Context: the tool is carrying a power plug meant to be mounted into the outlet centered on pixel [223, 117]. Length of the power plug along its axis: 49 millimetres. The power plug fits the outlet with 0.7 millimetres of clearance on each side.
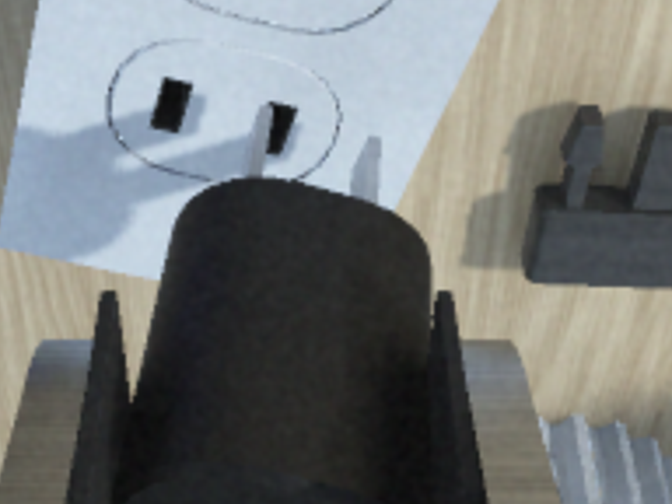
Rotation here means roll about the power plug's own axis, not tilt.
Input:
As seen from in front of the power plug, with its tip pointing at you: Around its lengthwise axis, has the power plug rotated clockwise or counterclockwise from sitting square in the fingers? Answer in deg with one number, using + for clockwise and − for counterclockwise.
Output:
-16

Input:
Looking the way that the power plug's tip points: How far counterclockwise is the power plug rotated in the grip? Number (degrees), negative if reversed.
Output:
-16

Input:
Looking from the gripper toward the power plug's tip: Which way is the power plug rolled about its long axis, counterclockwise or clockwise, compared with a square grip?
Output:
clockwise

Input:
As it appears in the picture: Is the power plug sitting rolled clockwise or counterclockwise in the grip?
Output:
clockwise
